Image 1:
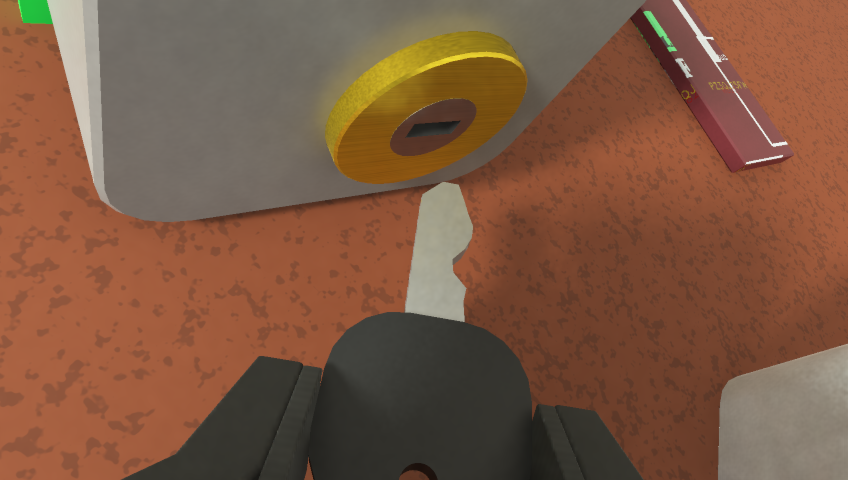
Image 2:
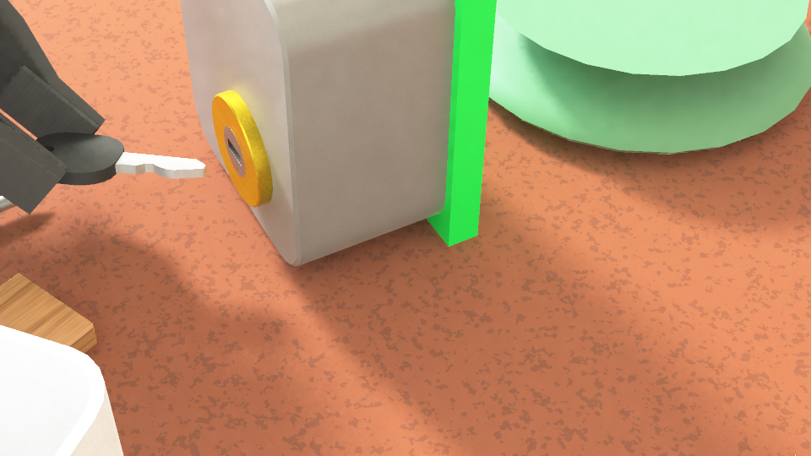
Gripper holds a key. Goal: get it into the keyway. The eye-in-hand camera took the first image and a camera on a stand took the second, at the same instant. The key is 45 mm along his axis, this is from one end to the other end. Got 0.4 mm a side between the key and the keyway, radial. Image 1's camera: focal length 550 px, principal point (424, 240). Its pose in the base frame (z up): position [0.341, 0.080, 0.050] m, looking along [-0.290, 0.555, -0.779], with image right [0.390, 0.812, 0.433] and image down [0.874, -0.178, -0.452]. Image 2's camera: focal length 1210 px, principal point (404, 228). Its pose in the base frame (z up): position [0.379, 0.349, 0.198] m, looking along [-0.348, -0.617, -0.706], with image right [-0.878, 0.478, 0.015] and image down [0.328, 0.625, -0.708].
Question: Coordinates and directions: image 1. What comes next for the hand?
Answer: Tilt the key's tail end 23 degrees right and 25 degrees farther from the camera, pivoting on its tip. Twist it 17 degrees clockwise, as seen from its tail end. Move the key 2 mm right and 2 mm closer to the camera. Then slide it straight in.
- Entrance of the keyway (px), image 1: (433, 128)
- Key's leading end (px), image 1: (449, 188)
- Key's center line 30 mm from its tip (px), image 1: (426, 390)
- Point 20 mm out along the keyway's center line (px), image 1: (492, 250)
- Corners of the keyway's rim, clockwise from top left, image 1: (414, 123), (461, 120), (450, 133), (404, 137)
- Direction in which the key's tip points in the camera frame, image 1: [0.11, -0.81, 0.58]
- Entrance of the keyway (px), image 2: (234, 151)
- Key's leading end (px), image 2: (204, 170)
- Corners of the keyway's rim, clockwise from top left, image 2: (227, 137), (240, 156), (241, 166), (228, 146)
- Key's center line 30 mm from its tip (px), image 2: (86, 159)
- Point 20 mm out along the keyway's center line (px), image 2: (159, 176)
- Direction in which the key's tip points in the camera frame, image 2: [0.99, 0.10, -0.03]
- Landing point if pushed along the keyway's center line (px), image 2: (235, 160)
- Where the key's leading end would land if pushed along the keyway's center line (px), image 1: (426, 140)
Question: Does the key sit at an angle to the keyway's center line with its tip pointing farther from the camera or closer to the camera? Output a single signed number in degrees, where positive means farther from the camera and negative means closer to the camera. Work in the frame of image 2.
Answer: -25
